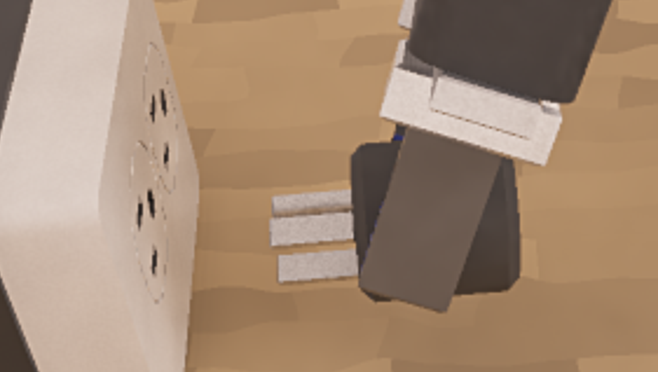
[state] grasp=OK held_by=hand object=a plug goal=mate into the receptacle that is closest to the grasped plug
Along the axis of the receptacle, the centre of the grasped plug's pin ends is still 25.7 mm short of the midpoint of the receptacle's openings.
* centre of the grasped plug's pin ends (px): (272, 231)
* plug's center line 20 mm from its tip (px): (373, 223)
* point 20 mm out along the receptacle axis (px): (246, 210)
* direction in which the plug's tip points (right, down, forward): [-1.00, 0.08, 0.02]
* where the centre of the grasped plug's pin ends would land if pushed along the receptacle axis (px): (146, 246)
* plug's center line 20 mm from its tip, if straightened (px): (372, 220)
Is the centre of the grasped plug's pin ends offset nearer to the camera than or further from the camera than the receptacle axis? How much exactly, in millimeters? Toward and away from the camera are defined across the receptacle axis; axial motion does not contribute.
Hard to tell from this view: somewhere between 9.0 mm nearer and 1.0 mm further. I'd look again from closer, or from another side.
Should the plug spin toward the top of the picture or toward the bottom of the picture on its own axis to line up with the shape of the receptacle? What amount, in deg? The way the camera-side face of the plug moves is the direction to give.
up, 15°
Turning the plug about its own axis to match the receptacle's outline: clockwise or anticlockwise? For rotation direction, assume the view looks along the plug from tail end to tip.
clockwise
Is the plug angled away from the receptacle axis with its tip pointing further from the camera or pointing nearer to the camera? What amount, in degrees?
nearer, 2°
